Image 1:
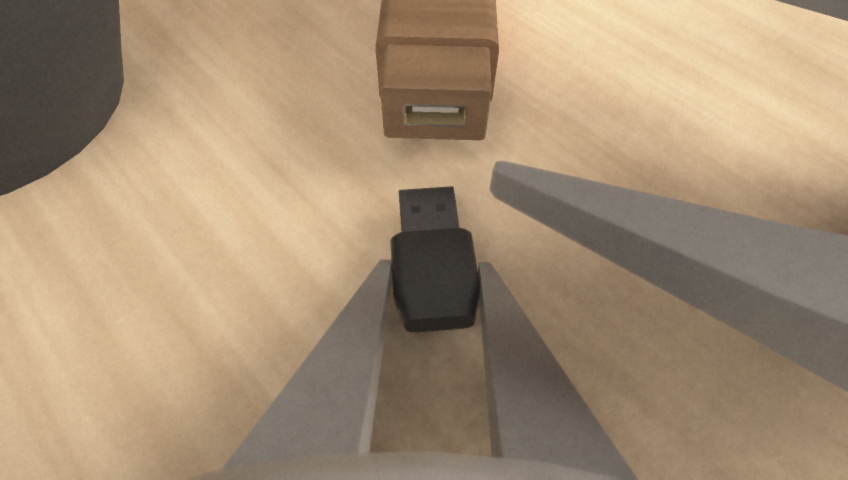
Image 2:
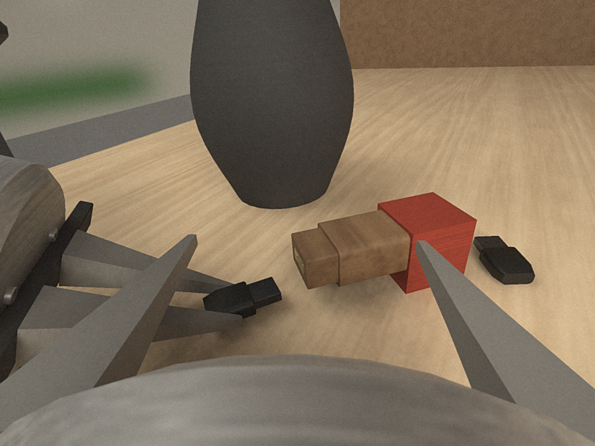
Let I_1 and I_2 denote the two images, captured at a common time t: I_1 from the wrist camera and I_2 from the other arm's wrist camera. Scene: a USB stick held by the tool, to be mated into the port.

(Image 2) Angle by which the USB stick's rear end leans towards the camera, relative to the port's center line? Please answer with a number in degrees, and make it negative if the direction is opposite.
5

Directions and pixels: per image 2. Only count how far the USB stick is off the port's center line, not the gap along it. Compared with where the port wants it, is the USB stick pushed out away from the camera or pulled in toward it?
Pushed out

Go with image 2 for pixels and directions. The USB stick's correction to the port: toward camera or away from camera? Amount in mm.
Toward camera, 9 mm.

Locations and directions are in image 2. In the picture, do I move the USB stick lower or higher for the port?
Move it higher in the picture.

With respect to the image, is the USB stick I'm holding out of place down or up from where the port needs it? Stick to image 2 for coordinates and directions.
down

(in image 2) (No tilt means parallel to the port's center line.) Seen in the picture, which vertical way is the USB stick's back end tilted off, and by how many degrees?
Down, 5°

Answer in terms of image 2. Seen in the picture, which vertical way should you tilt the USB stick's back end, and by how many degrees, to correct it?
Up, 5°
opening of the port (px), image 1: [435, 115]
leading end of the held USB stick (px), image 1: [426, 193]
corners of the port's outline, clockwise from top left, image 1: [404, 105], [465, 107], [464, 125], [405, 123]
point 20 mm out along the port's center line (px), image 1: [432, 190]
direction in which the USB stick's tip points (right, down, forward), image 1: [-0.08, -0.84, 0.54]
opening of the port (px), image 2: [299, 260]
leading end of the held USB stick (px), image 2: [277, 287]
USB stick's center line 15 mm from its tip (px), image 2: [243, 299]
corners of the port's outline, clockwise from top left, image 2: [294, 247], [303, 264], [303, 274], [295, 257]
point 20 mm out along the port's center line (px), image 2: [251, 271]
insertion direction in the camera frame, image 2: [0.96, -0.20, 0.21]
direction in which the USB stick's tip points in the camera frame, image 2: [0.92, -0.26, 0.30]
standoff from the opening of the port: 11 mm
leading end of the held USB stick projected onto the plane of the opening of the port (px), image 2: [300, 282]
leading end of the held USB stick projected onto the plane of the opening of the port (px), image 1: [427, 157]

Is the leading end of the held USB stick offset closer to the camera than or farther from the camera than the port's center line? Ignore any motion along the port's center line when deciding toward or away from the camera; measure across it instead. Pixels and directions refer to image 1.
farther
